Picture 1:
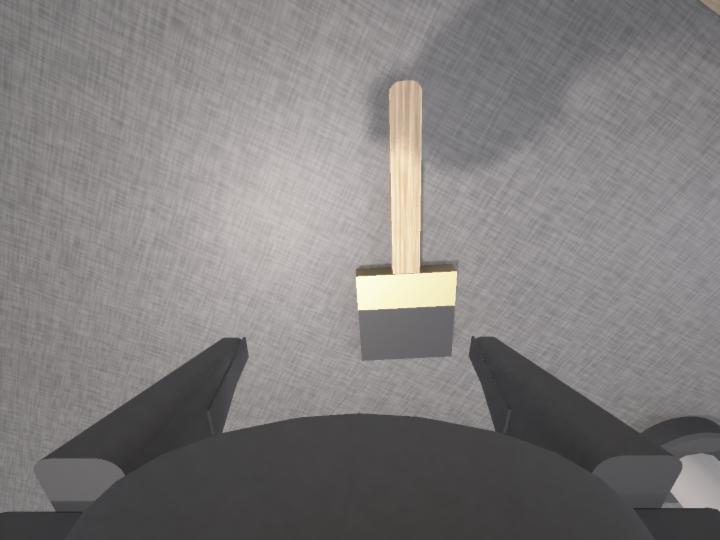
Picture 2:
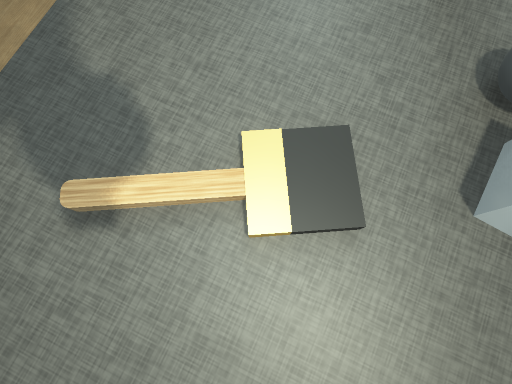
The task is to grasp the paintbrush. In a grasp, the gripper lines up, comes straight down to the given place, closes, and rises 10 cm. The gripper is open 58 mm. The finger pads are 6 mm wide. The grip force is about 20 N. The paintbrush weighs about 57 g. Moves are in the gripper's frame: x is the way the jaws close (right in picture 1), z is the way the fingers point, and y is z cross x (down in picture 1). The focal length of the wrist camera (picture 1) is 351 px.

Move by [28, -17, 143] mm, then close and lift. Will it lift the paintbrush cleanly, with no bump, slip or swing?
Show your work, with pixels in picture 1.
Open fingertips: [356, 180] and [451, 180]
Their height above the table: 7 mm
Way in: clear.
The fingers overlap it by 5 mm from their tips.
Width at the pads: 17 mm
Once gripped, the pads press on it head-on.
Weight: about 57 g
Center of mass: [405, 275], 64 mm horizontally from the middle of where it's gripped
The pads can hold that.
Answer: Yes

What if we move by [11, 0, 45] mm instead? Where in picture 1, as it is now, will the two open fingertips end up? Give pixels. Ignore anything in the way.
[310, 273] and [464, 273]

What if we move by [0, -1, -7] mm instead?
[238, 361] and [479, 360]
